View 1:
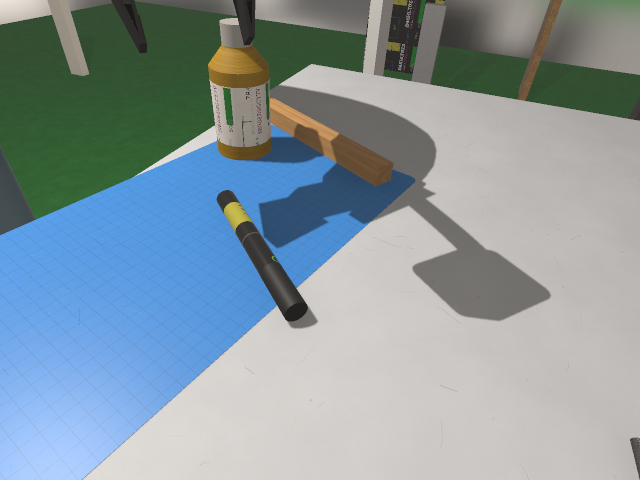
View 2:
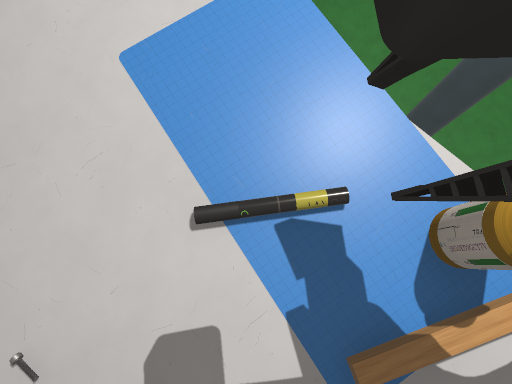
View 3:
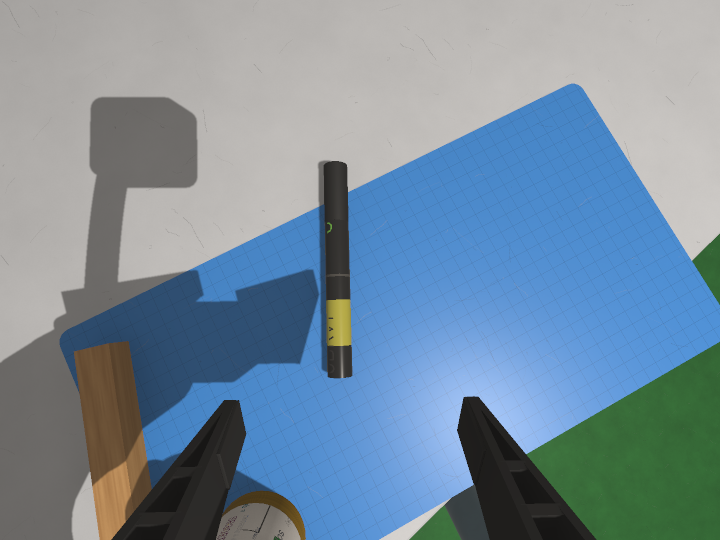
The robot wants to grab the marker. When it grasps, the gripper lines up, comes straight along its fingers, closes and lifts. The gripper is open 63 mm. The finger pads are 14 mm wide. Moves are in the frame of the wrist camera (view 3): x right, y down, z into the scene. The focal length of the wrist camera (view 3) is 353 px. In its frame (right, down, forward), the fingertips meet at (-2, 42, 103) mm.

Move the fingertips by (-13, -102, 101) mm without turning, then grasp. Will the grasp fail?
Yes

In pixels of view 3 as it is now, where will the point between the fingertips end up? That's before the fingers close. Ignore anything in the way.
(333, 166)

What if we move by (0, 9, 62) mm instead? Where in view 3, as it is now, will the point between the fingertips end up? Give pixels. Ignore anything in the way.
(355, 380)

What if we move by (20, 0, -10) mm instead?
(429, 431)

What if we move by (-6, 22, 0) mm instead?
(332, 491)

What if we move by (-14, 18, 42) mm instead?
(319, 416)

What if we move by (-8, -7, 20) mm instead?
(329, 370)

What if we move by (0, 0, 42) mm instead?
(354, 373)

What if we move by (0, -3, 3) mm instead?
(352, 399)

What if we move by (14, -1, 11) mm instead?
(395, 397)
